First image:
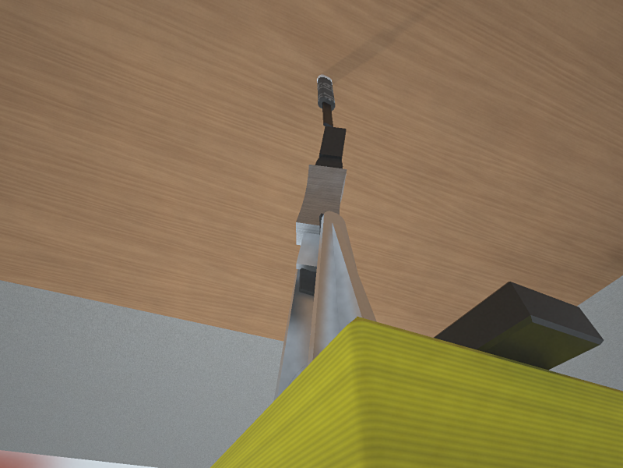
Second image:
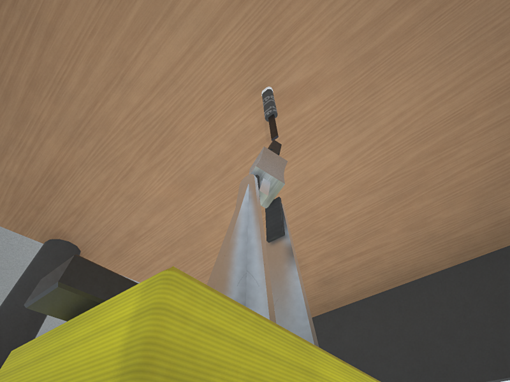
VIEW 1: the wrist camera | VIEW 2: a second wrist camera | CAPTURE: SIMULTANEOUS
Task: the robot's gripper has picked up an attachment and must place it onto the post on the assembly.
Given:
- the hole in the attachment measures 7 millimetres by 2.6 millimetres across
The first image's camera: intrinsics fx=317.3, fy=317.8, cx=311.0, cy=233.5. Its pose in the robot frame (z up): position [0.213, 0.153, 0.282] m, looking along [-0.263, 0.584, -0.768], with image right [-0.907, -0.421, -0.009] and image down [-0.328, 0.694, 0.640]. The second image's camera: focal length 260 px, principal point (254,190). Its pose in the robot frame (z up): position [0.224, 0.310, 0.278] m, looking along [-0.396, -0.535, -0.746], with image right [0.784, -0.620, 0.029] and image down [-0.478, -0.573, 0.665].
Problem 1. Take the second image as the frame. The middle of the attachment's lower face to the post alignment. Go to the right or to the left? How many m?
Right, 0.002 m

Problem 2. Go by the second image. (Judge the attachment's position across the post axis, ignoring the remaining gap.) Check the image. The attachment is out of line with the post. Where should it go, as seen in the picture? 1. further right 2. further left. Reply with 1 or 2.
1

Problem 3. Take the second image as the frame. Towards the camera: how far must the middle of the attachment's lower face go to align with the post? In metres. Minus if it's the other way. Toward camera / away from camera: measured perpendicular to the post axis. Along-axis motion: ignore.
0.003

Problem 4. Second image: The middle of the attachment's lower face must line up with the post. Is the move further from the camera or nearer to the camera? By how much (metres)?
Nearer, 0.003 m

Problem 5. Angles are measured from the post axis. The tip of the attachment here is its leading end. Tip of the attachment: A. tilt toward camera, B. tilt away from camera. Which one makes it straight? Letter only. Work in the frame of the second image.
A

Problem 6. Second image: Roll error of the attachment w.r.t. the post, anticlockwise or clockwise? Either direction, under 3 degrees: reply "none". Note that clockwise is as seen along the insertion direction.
Anticlockwise

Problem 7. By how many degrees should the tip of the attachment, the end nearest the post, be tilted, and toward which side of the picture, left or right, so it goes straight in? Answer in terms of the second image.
8° to the left

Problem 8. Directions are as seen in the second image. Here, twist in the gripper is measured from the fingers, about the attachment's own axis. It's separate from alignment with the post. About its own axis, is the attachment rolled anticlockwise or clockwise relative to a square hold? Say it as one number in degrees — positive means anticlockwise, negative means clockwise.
22
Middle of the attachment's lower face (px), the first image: (335,132)
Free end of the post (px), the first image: (328,126)
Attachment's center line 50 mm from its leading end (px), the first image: (323,200)
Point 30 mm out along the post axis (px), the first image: (330,148)
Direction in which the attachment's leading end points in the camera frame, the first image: [0.16, -0.82, 0.55]
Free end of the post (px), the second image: (274,138)
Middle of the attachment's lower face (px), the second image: (273,148)
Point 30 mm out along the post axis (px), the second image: (278,160)
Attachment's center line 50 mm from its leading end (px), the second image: (266,172)
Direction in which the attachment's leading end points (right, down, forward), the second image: [0.15, -0.44, 0.88]
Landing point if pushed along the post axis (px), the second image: (272,141)
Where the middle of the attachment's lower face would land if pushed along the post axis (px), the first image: (334,126)

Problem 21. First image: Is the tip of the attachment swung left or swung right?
It's swung right.

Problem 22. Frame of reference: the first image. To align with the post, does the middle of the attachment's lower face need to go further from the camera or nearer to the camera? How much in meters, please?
Nearer, 0.001 m
